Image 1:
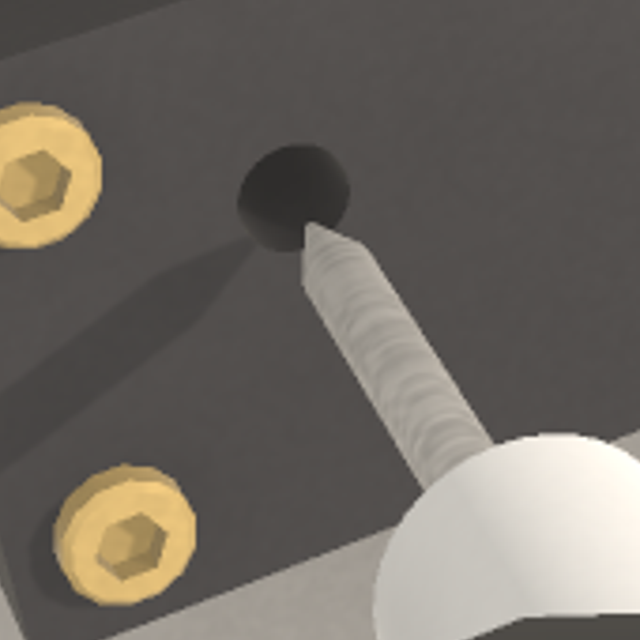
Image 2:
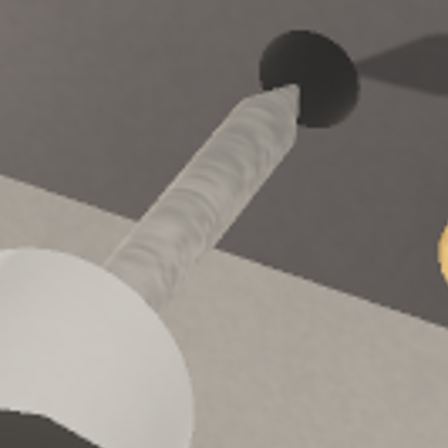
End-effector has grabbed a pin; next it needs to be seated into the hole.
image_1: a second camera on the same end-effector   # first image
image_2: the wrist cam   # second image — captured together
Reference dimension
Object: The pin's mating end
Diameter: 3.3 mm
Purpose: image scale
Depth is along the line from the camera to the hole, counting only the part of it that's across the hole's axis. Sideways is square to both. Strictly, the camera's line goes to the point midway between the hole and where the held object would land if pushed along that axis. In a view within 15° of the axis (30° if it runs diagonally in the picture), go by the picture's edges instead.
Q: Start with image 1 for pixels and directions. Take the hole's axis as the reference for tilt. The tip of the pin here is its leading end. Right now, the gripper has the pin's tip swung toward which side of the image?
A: Right
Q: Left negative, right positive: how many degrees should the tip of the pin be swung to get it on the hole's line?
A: -2°
